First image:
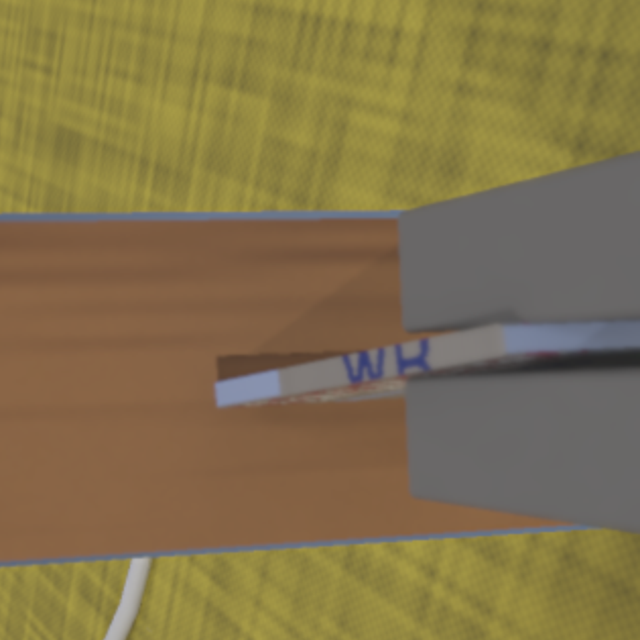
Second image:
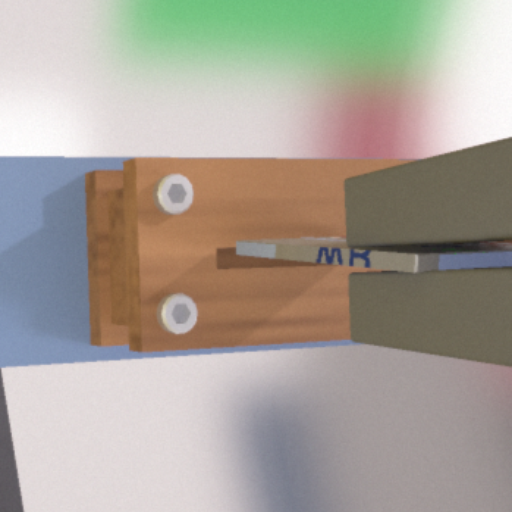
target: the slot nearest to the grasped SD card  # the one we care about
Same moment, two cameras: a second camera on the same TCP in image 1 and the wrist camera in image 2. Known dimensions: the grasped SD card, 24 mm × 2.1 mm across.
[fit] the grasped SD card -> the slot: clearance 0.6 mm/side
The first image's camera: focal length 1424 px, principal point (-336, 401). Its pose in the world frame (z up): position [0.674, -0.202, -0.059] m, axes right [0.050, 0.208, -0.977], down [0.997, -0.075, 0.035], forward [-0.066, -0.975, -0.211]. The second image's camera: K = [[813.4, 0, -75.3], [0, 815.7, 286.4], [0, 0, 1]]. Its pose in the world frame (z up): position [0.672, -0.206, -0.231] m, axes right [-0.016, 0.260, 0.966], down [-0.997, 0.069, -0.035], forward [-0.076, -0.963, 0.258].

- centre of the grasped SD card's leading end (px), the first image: (338, 389)
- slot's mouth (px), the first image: (343, 369)
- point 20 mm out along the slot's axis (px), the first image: (523, 363)
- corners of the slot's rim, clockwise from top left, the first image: (216, 355), (464, 347), (465, 383), (217, 392)
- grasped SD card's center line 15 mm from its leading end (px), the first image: (465, 366)
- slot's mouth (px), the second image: (287, 256)
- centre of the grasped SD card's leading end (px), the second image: (302, 244)
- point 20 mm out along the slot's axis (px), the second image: (392, 250)
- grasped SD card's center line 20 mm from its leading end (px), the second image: (412, 252)
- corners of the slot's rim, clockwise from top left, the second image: (216, 247), (354, 244), (355, 264), (216, 269)
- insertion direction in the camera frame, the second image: [-0.26, 0.00, 0.97]
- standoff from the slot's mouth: 1.4 mm
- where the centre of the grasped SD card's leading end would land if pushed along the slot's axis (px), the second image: (296, 245)
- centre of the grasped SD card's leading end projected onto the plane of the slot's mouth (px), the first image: (327, 389)

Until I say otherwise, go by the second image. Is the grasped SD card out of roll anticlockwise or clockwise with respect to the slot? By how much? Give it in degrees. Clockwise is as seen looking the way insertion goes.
0.7 degrees anticlockwise

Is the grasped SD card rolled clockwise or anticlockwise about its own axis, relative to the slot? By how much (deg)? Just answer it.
0.7 degrees anticlockwise

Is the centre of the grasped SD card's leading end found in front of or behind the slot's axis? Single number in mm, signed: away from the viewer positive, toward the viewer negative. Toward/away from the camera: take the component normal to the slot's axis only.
1.7

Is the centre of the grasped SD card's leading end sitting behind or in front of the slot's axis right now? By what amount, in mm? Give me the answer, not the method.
1.7 mm behind

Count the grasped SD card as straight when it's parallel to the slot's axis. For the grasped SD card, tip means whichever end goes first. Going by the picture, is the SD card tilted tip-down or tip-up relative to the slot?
tip-up

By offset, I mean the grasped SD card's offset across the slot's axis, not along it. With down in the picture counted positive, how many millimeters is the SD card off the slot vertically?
-1.6 mm
